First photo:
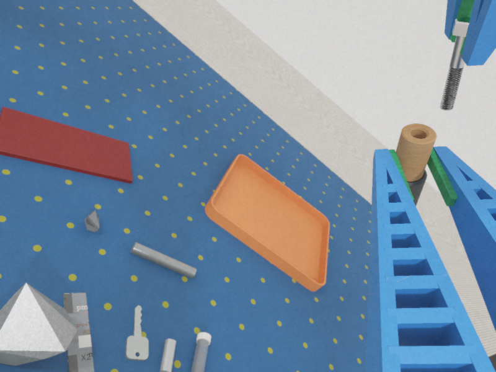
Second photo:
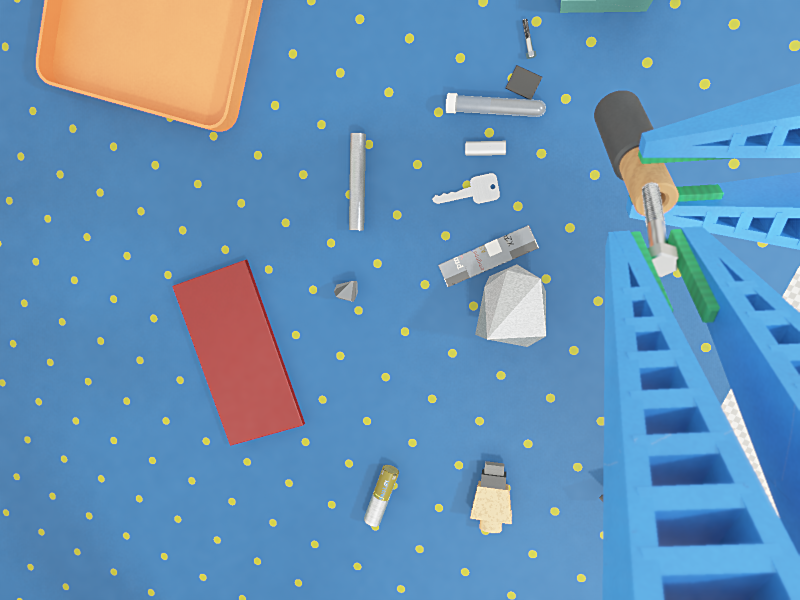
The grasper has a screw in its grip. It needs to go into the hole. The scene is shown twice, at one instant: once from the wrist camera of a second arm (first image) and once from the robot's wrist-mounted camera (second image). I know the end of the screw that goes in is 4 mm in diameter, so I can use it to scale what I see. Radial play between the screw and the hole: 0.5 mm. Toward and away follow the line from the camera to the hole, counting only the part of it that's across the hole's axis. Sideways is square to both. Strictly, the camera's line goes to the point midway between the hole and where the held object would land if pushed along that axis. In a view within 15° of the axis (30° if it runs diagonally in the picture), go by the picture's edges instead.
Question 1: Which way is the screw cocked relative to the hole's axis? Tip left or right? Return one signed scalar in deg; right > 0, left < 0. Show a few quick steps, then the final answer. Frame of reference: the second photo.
Tip at (650, 188)
20 mm back along its center line: (658, 245)
If it were straight, that would be at (674, 243)
The difference has a component of 15.1 px left
At about 5.03 px/mm, that's 15.1 / 5.03 = 3.0 mm
Its rear end leans asin(3.0 / 20) = 9° that way, so its tip points right
Final answer: 9
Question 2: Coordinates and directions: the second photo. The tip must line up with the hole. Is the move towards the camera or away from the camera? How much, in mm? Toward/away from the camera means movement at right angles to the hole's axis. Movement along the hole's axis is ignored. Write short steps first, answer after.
The second photo: tip at (650, 188), hole at (656, 201)
The first photo: tip at (446, 108), hole at (419, 132)
Let g be the gap along the axis, d the offset away from the second photo's camera, and s the offset to the right in the second photo
s ≈ -0.1 mm
In the second photo it looks -3.3 mm out along the axis: 0.66 g + 0.75 d = -3.3
In the first photo it looks 9.4 mm out along the axis: 0.81 g - 0.48 d - 0.35 s = 9.4
Solving: g = 5.9 mm, d = -9.6 mm
Final answer: 9.6 mm away
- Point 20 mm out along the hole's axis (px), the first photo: (436, 77)
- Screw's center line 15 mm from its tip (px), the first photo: (457, 61)
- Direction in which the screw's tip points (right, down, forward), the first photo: [0.09, 0.80, 0.60]
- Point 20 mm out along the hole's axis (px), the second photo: (679, 253)
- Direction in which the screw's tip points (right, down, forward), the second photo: [0.19, -0.73, 0.66]
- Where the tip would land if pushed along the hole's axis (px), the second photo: (644, 174)
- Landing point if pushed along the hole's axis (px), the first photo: (440, 122)
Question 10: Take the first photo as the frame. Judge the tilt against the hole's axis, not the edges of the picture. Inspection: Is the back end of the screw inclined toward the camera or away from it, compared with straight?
The back end is inclined 8° away from the camera.
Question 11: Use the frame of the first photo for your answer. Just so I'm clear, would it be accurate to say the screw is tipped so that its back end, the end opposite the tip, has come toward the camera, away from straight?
No
